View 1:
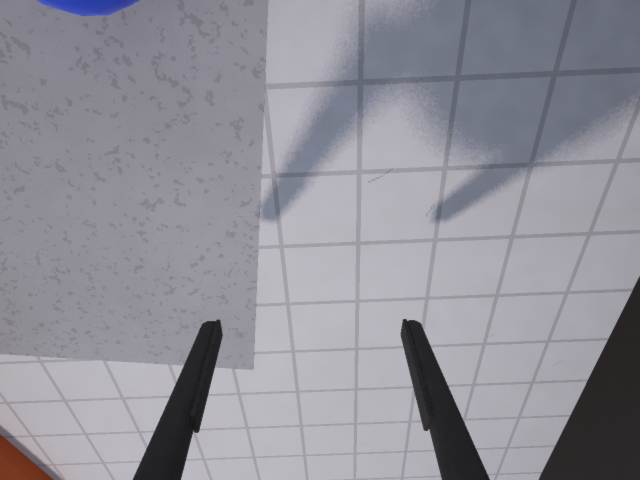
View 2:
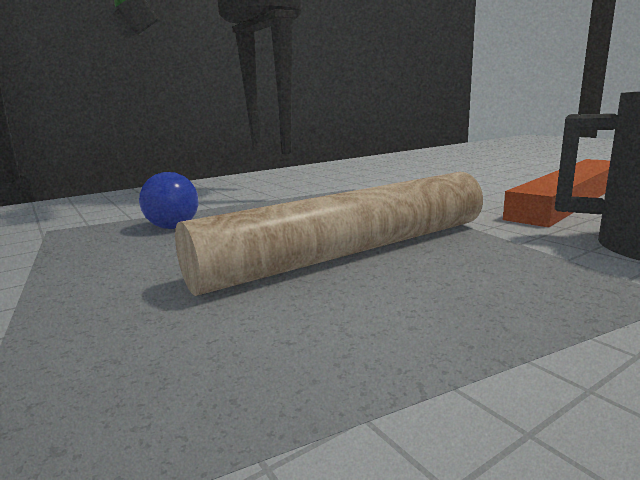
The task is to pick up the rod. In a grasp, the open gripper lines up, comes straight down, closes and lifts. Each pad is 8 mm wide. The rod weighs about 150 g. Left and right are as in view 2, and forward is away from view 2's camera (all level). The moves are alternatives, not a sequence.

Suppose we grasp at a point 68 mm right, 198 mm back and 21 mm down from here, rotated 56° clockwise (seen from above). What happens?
A finger hits the rod on the way in.

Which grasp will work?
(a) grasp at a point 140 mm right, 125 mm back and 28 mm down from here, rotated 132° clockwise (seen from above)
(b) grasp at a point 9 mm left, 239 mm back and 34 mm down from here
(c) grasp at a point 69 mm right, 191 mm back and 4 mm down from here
(b)

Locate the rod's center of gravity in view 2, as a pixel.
(349, 222)

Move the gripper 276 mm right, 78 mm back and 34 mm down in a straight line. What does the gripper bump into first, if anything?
The plastic bar

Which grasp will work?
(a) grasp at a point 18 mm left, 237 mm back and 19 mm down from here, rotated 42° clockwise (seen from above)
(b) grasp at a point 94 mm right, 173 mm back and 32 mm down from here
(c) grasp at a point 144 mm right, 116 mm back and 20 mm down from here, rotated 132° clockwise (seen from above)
(b)

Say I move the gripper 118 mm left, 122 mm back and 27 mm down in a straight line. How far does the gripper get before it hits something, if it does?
About 100 mm

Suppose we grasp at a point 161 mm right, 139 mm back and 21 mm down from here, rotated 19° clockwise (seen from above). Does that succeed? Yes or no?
No

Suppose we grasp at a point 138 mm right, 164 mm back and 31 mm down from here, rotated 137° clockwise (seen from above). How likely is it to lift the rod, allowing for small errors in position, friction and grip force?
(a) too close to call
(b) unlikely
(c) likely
b

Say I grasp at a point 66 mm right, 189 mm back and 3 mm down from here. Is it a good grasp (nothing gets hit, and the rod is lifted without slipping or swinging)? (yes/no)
no

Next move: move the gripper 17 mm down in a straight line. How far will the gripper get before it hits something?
All the way

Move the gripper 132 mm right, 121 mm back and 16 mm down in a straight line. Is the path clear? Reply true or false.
false
